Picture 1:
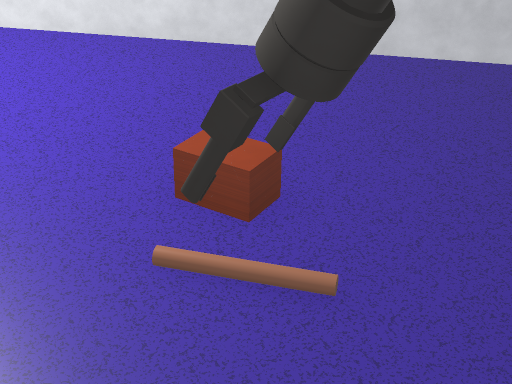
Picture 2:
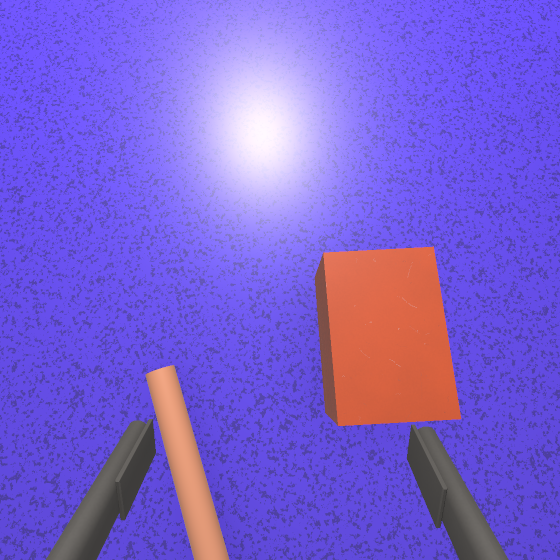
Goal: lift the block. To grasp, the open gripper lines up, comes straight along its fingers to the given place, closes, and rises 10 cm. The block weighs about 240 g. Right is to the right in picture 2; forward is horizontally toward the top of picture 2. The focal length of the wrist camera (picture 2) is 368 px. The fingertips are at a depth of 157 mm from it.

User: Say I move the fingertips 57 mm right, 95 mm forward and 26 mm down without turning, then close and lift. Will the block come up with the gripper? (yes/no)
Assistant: yes

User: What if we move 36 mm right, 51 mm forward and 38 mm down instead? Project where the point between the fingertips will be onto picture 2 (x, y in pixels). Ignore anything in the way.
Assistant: (345, 328)
